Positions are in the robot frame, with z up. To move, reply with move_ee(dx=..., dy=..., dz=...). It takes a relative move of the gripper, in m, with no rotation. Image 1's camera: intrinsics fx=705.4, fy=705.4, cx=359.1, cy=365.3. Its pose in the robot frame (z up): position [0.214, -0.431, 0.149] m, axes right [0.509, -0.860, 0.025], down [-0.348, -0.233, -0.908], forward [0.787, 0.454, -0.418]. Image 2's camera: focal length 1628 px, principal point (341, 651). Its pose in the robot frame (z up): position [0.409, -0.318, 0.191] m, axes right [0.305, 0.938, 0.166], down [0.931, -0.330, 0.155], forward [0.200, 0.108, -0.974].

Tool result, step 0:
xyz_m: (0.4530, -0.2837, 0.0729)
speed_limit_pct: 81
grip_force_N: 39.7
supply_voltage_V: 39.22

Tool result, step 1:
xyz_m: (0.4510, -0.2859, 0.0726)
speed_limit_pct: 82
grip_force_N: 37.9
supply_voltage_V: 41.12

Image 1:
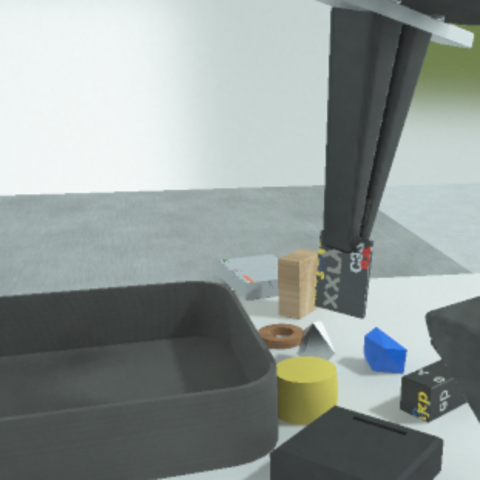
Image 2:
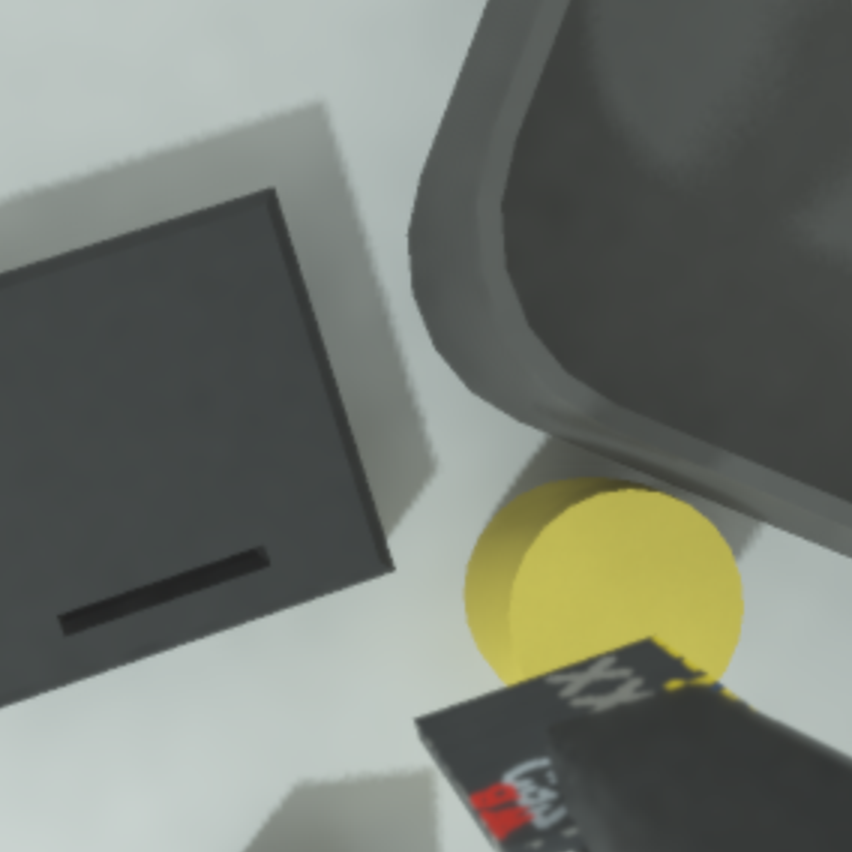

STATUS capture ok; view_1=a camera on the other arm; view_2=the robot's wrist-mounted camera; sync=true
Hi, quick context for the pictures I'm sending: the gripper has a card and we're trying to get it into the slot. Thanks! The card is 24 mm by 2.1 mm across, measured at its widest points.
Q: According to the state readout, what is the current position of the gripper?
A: (0.4510, -0.2859, 0.0726)
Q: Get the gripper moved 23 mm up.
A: move_ee(dx=0.0000, dy=0.0000, dz=0.0230)
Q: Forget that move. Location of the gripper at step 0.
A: (0.4530, -0.2837, 0.0729)
